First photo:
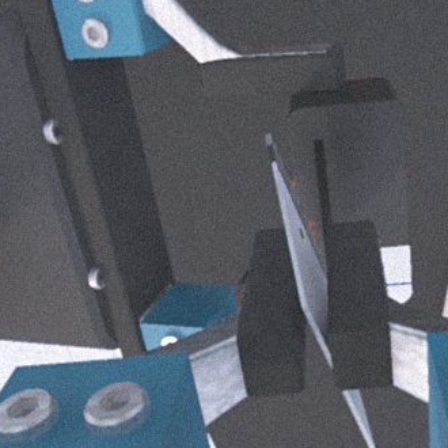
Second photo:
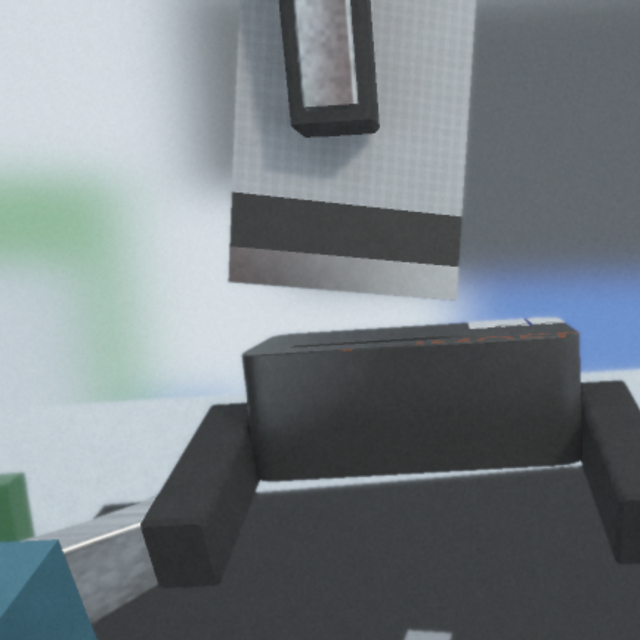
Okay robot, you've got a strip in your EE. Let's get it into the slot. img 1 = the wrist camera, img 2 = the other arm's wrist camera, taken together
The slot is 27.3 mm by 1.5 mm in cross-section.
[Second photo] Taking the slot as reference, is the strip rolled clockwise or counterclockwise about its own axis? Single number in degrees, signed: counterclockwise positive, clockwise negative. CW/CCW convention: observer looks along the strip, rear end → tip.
+14
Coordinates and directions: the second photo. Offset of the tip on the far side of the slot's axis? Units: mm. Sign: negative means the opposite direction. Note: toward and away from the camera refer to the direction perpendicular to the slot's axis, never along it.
-4.1
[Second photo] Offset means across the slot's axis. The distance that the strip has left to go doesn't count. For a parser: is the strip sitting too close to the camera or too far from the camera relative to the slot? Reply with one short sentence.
It is too close to the camera.
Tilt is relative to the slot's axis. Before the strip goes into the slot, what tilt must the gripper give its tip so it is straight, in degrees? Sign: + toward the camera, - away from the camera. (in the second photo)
-8°
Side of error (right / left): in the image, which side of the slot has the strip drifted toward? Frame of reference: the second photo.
Left
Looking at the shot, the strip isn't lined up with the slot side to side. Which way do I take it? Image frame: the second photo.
Right
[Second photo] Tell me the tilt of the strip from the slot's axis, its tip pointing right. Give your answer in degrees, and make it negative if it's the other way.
-8
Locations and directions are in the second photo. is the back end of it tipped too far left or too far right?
right
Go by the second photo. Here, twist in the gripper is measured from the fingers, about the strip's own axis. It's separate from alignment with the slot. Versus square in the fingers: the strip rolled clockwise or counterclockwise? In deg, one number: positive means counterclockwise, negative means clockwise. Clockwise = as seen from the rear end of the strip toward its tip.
+13
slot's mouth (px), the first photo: (325, 210)
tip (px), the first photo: (295, 199)
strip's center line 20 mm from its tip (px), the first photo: (312, 267)
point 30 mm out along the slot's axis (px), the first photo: (327, 299)
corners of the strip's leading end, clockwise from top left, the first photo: (265, 136), (270, 134), (322, 255), (317, 256)
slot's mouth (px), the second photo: (401, 340)
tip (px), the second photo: (345, 291)
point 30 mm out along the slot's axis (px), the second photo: (382, 84)
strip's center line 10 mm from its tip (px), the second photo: (350, 205)
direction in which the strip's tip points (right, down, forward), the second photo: [-0.06, 0.99, 0.08]
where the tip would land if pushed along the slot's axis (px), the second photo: (351, 348)
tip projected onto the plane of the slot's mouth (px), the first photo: (296, 184)
